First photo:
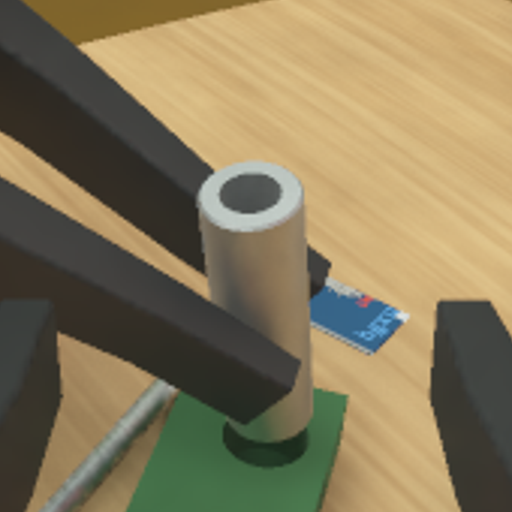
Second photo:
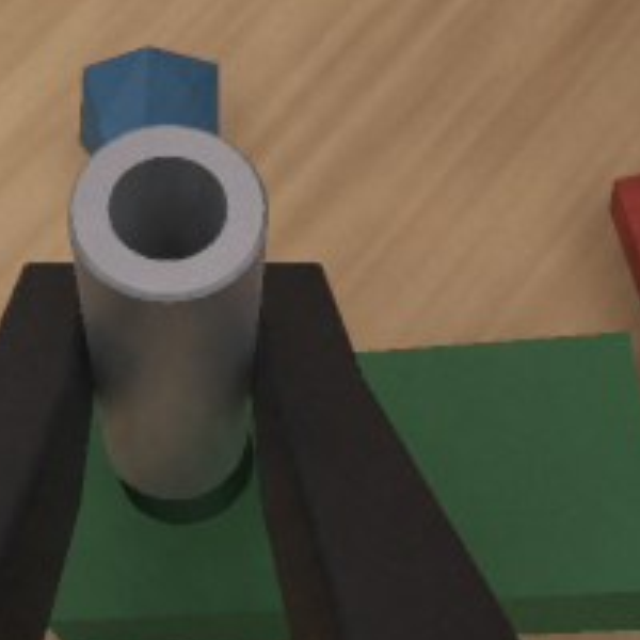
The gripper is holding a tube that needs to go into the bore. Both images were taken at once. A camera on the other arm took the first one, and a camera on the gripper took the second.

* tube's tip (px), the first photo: (269, 406)
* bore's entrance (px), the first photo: (265, 436)
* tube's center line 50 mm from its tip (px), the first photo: (254, 233)
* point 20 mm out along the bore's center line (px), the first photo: (273, 367)
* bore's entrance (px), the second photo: (185, 460)
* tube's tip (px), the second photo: (175, 431)
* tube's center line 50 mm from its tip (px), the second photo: (169, 255)
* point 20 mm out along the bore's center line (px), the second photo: (159, 393)
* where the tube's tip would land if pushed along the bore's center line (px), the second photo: (186, 459)
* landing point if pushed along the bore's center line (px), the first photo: (266, 436)
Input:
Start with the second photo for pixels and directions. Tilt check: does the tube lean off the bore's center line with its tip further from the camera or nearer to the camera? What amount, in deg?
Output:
further, 8 degrees
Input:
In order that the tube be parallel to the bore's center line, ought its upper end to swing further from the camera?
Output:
yes
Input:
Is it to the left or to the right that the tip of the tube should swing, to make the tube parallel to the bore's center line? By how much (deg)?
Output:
right, 7 degrees
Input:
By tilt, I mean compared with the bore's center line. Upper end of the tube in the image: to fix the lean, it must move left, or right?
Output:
left
